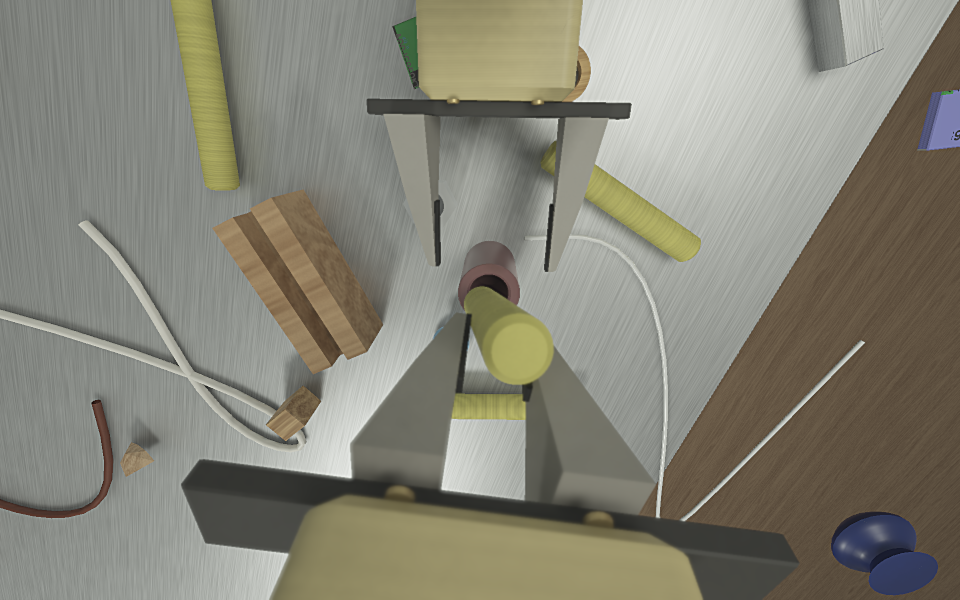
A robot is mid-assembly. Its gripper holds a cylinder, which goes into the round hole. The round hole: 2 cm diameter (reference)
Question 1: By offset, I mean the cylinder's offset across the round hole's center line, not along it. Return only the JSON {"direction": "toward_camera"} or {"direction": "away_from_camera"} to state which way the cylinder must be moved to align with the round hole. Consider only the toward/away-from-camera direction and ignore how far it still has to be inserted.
{"direction": "toward_camera"}
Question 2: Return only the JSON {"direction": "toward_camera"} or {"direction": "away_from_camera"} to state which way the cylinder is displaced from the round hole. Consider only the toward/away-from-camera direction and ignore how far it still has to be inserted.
{"direction": "away_from_camera"}
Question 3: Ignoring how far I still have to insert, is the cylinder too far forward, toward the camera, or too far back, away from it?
It's too far back.
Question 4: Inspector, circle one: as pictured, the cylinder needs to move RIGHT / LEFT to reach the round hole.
Right
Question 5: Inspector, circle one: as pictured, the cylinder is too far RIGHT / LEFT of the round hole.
Left
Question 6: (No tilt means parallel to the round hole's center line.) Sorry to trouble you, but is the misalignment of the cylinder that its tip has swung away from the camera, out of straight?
Yes
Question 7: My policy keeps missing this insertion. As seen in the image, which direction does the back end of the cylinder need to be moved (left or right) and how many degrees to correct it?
Left, 6 degrees
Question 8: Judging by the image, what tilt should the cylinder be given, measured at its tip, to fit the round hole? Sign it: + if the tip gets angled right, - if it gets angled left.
6°
